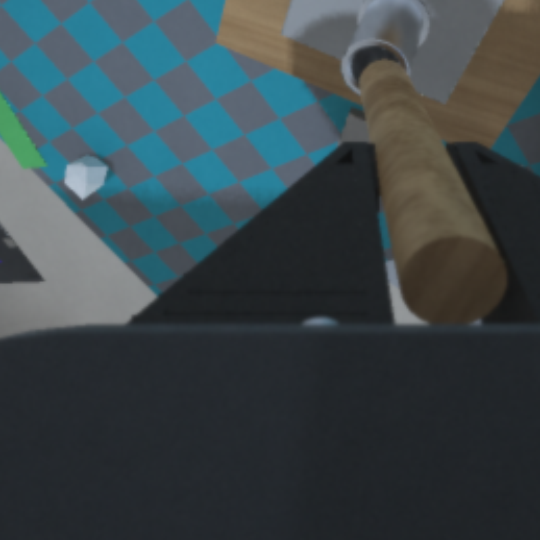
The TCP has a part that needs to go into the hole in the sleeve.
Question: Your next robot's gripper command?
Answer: Tilt the part's rear end 10° left and 18° away from the camera, pivoting on its tip. Shift the part 4 mm left and 2 mm away from the camera. Then push it straight in.
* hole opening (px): (374, 71)
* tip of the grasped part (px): (384, 83)
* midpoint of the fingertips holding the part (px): (408, 157)
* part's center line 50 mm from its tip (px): (409, 156)
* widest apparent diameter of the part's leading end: 50 px
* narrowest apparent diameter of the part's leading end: 47 px
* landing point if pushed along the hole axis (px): (389, 68)
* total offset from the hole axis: 5 mm
